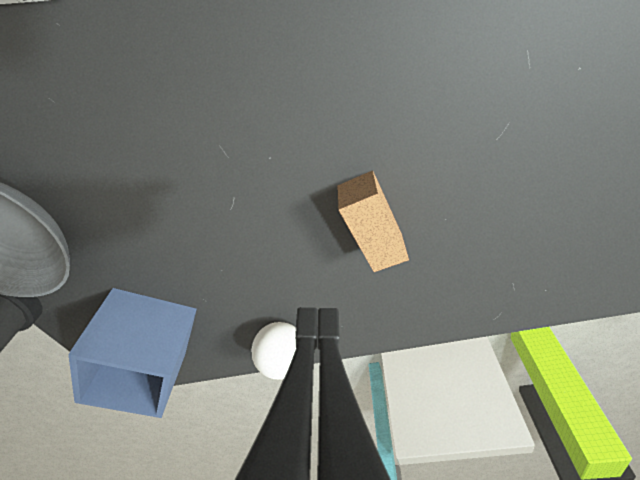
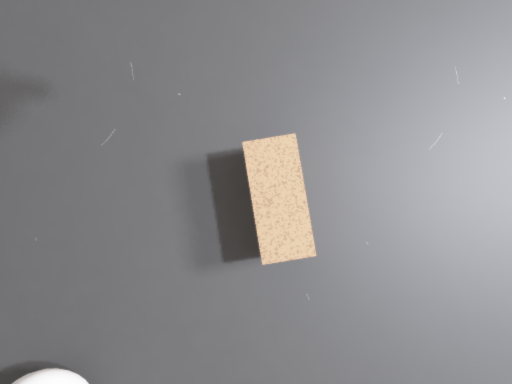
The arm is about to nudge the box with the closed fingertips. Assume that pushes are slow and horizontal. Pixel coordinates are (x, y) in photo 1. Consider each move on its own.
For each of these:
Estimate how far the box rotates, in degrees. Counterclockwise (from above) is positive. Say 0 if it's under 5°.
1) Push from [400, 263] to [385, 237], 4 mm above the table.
0
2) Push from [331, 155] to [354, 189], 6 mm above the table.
0
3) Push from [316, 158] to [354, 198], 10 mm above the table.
0
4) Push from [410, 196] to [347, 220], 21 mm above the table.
53
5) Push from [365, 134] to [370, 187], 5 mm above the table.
0
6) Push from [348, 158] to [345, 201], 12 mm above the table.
15
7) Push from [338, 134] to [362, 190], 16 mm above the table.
0
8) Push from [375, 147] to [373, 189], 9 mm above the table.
0
